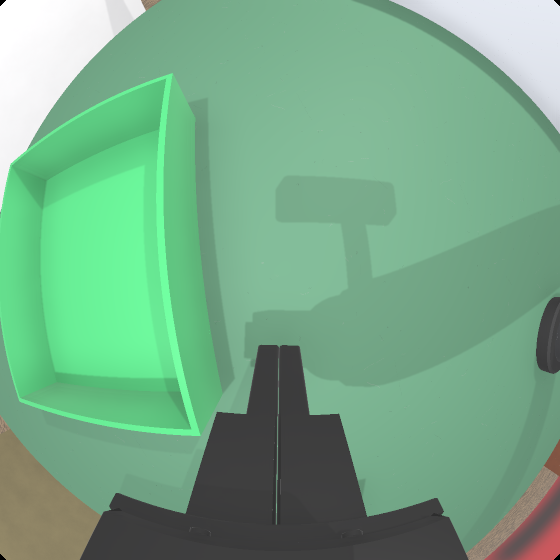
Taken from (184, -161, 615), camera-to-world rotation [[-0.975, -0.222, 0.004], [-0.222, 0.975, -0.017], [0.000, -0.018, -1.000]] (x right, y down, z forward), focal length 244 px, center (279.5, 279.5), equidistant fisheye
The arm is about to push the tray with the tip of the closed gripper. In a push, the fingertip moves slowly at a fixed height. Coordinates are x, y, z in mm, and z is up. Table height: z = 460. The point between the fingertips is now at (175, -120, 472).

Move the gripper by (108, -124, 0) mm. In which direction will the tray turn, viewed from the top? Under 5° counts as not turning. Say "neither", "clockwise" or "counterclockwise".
counterclockwise

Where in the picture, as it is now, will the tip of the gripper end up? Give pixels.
(172, 141)
